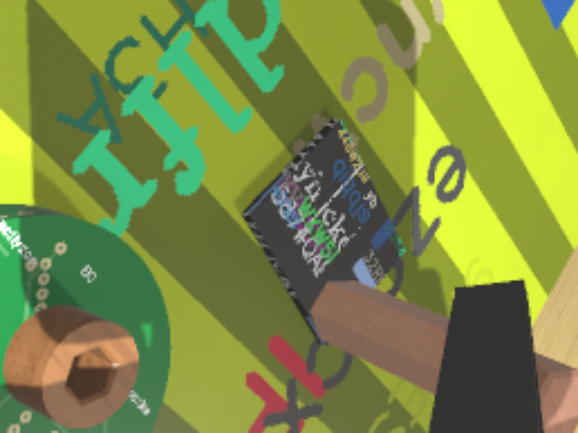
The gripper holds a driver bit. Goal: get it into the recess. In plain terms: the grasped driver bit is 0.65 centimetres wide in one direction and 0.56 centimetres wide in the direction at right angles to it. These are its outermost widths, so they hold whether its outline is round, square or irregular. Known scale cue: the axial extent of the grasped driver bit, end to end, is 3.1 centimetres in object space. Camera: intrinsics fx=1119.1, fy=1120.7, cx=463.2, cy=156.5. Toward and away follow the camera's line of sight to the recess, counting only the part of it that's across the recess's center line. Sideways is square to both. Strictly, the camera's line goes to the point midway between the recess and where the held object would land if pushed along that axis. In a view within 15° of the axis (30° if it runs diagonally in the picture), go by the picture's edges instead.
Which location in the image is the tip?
(335, 308)

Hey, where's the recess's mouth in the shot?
(92, 375)

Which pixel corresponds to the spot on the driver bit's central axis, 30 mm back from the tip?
(552, 404)

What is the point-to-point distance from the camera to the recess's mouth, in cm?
15.0 cm

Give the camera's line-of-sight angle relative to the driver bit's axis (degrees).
37 deg

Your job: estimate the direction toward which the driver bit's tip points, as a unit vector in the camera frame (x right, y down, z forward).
[-0.64, -0.14, 0.75]

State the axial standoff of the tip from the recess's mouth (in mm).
43.6 mm

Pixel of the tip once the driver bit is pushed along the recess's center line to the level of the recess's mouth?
(80, 223)

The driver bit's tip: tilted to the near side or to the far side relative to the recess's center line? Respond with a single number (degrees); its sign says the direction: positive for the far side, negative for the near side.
11

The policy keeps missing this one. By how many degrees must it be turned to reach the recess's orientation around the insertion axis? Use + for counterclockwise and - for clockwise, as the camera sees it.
15°

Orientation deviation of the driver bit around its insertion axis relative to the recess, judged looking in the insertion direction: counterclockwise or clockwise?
clockwise

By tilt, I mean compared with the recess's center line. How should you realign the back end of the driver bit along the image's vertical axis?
Tilt it up

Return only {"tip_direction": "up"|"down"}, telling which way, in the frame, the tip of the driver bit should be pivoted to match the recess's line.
{"tip_direction": "down"}

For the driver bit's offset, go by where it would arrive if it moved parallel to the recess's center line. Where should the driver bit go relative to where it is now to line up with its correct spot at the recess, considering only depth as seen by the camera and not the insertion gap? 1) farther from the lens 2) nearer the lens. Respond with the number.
1

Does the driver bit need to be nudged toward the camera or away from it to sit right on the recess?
Away from it

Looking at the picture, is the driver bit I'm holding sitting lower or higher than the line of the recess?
higher
